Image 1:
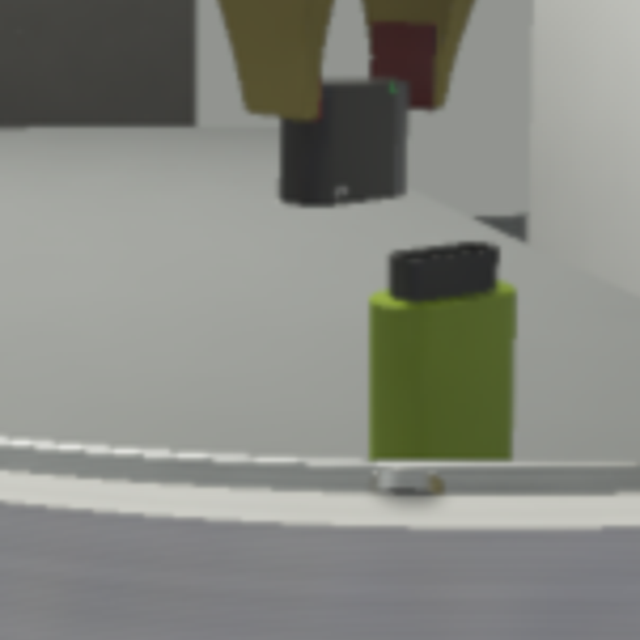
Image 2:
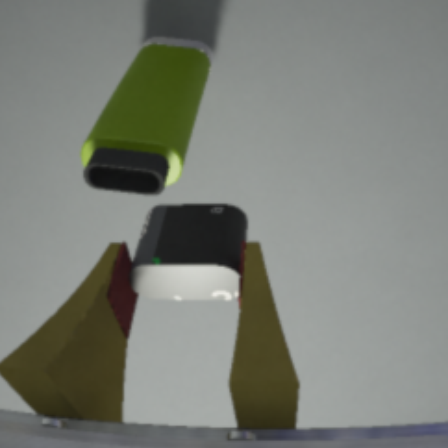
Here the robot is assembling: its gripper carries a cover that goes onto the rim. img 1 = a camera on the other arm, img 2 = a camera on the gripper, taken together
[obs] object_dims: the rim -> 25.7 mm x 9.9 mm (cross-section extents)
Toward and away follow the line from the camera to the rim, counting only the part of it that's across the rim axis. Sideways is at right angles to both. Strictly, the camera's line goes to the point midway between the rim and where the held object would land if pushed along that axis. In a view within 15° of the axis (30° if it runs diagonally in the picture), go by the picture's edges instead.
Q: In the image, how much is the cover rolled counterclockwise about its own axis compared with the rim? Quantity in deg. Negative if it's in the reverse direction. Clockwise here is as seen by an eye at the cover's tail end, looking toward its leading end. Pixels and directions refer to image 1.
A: 11
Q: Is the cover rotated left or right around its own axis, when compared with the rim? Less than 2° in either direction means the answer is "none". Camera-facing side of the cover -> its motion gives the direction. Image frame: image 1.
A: Right
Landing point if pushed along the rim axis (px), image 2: [202, 191]
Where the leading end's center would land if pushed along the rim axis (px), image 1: [343, 262]
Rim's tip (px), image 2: [123, 180]
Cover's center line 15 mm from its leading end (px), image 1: [345, 121]
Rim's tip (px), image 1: [444, 250]
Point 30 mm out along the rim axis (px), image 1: [447, 105]
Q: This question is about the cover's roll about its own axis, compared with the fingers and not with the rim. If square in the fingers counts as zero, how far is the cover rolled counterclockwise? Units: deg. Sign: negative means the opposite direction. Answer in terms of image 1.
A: 0
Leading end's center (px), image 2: [196, 221]
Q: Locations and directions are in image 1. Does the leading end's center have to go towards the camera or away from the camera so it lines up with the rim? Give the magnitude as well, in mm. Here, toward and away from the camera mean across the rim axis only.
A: 13.2 mm away
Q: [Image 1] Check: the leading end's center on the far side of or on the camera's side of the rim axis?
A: Camera's side
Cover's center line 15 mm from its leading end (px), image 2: [188, 260]
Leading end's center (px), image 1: [343, 198]
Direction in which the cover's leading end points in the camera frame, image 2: [0.01, -0.74, 0.67]
